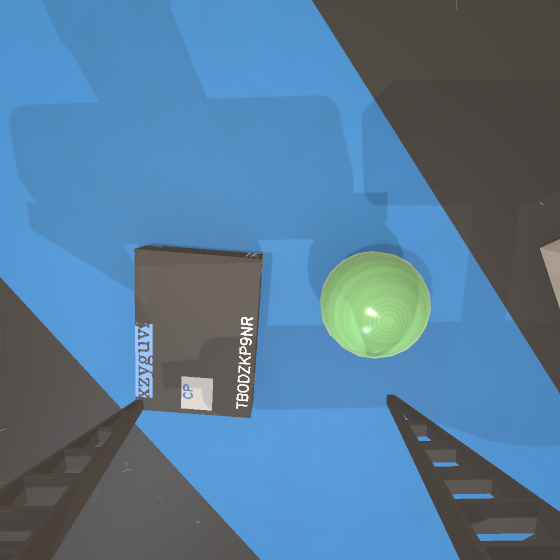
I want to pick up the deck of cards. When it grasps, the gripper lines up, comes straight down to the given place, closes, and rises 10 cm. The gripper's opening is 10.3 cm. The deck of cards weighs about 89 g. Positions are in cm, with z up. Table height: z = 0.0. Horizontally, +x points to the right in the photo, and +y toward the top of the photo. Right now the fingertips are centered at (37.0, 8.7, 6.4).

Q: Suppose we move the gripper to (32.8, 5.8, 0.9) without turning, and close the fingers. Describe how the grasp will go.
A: It's held firmly, and lifts cleanly.

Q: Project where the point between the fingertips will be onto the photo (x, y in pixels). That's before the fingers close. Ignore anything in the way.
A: (199, 394)

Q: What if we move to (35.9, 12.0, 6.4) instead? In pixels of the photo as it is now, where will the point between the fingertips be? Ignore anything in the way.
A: (236, 327)

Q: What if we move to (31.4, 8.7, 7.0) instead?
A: (128, 408)

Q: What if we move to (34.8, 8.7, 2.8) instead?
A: (225, 364)

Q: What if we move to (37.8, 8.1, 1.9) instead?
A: (283, 366)

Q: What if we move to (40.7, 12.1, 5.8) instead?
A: (354, 319)

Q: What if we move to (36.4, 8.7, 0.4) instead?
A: (260, 346)

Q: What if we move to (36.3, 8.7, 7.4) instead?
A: (247, 415)

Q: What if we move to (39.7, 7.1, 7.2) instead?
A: (331, 447)
